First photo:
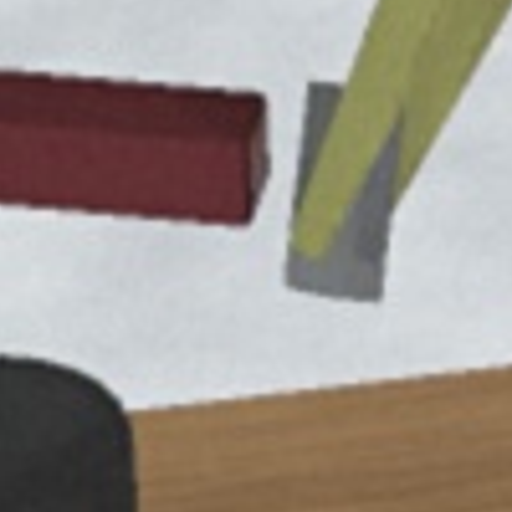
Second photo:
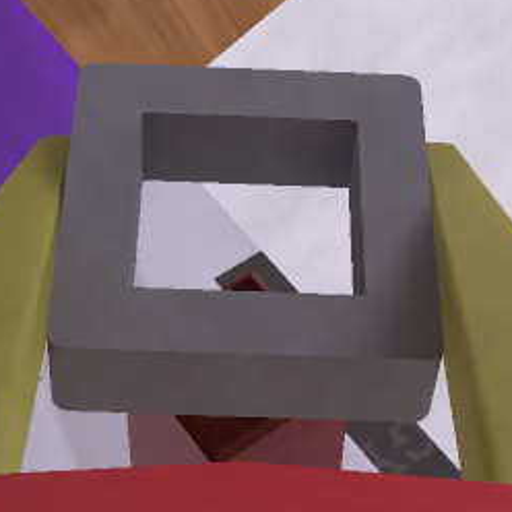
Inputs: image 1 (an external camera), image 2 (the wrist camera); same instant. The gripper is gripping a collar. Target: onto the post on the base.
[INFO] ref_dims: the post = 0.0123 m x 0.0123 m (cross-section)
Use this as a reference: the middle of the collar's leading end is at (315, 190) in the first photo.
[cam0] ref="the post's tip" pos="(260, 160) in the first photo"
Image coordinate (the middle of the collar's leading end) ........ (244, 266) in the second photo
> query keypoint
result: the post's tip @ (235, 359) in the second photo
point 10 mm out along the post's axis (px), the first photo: (340, 167)
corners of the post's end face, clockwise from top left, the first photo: (267, 100), (270, 173), (253, 220), (250, 147)
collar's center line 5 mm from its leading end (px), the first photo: (354, 195)
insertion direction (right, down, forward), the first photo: [-0.99, -0.10, 0.09]
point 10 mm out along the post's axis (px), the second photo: (236, 280)
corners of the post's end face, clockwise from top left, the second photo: (134, 345), (251, 275), (337, 373), (218, 450)
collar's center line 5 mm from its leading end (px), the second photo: (247, 222)
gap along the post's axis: 7 mm
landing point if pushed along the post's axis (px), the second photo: (243, 323)
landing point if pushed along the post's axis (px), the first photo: (257, 185)
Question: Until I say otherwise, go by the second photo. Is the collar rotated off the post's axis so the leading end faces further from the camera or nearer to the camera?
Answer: nearer
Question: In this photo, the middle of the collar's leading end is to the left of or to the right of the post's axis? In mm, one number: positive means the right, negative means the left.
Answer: 1
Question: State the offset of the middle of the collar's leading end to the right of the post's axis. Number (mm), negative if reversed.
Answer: 1
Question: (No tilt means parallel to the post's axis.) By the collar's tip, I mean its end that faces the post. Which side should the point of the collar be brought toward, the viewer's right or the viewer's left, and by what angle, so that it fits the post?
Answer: The viewer's right, 2°
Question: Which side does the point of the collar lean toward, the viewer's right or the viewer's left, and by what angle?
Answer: The viewer's left, 2°
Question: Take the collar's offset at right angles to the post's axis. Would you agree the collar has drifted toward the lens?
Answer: No
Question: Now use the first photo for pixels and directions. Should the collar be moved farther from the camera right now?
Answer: Yes
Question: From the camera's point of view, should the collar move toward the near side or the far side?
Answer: Toward the far side.
